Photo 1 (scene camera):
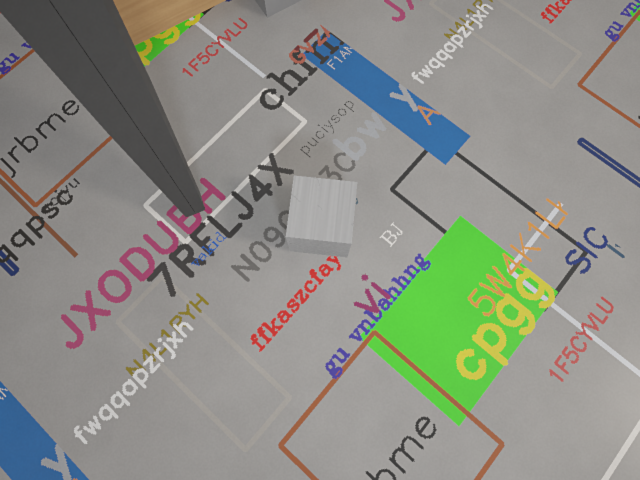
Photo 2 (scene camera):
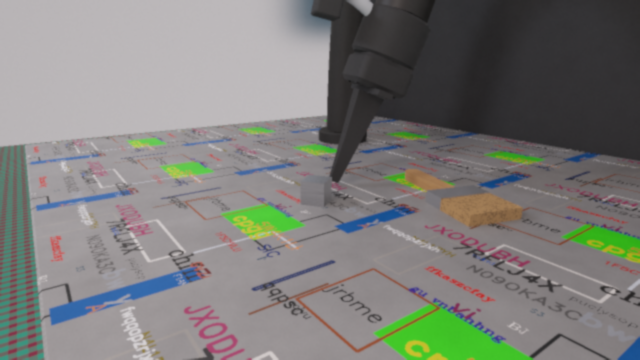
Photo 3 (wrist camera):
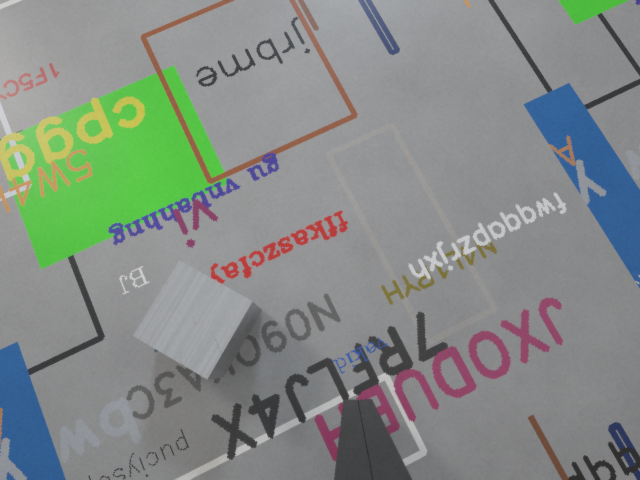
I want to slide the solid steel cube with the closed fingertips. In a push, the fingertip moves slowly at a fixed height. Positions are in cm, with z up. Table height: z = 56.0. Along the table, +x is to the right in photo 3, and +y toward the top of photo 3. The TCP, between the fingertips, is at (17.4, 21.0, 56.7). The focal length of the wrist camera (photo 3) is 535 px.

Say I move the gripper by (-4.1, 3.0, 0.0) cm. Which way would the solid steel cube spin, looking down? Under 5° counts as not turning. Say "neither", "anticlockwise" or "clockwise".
anticlockwise

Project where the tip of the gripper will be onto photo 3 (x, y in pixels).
(231, 317)

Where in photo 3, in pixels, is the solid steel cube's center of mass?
(202, 321)

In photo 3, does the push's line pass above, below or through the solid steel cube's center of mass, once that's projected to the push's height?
Above it
